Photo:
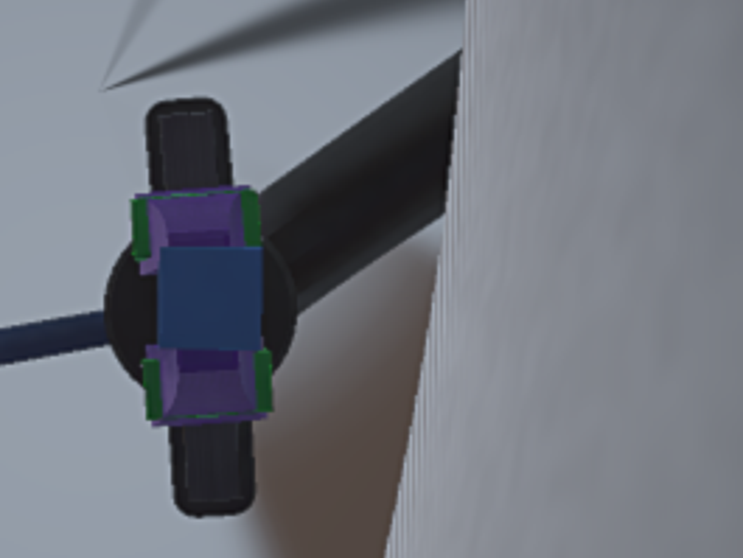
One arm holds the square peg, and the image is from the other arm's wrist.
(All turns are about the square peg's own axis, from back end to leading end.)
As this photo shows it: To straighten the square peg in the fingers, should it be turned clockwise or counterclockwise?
counterclockwise
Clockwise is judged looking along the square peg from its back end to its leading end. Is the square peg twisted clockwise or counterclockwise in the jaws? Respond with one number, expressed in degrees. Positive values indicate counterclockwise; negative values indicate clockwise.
5
